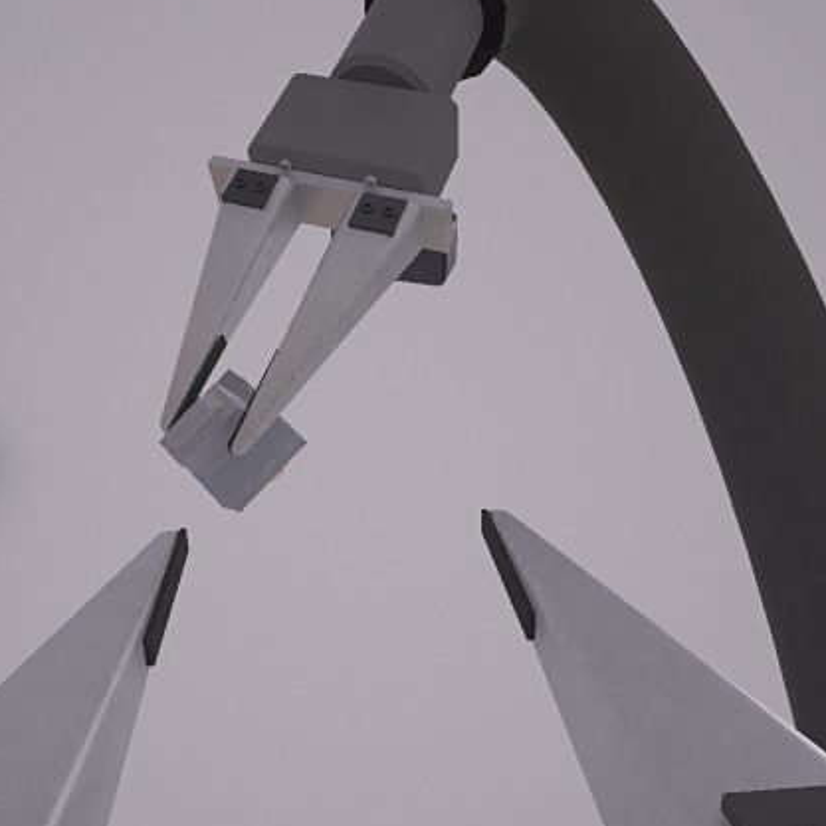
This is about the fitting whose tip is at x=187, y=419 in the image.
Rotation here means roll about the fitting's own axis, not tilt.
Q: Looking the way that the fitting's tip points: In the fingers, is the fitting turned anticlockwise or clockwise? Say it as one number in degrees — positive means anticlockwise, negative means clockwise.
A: 28.4

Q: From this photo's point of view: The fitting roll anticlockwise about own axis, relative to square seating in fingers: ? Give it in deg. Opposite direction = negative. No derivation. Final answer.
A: -28.4

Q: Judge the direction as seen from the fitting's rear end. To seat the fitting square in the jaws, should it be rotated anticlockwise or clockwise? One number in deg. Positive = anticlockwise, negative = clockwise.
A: -28.4
